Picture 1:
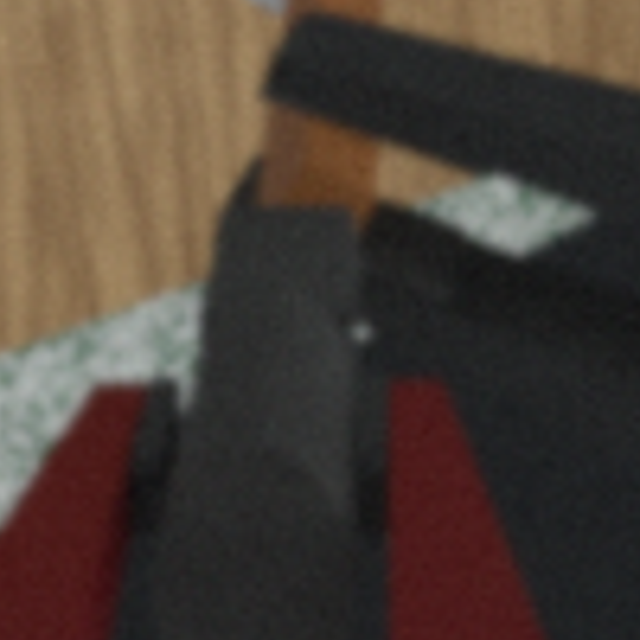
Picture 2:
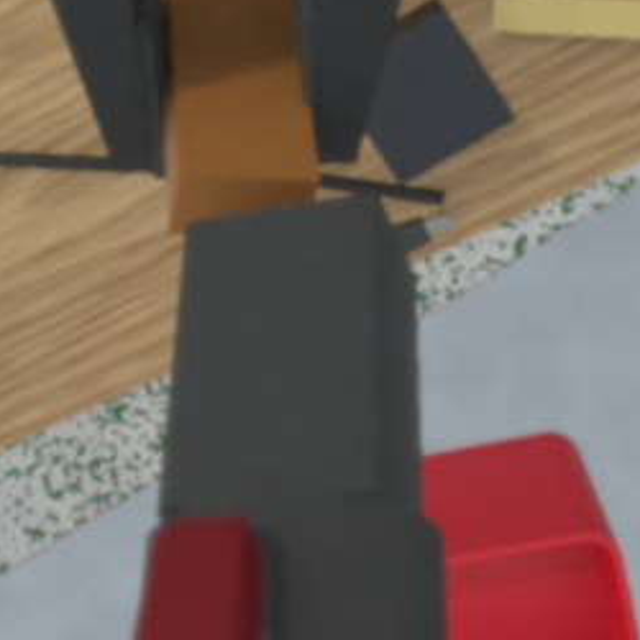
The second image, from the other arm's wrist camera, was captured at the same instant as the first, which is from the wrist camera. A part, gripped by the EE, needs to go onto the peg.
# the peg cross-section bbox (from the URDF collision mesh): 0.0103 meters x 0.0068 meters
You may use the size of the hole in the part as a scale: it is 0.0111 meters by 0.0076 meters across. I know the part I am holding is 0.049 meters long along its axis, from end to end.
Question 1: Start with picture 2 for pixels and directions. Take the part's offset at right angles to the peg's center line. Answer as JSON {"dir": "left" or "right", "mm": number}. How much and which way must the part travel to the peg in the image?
{"dir": "left", "mm": 3.9}

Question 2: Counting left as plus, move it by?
3.9 mm

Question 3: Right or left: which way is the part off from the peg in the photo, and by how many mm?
Right, 3.9 mm

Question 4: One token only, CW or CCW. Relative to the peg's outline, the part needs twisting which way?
CW

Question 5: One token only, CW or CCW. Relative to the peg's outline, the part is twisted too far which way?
CCW

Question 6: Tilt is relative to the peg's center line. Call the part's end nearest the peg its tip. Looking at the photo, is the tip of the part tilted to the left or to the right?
To the right.

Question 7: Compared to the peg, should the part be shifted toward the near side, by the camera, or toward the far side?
Toward the near side, 1.0 mm.
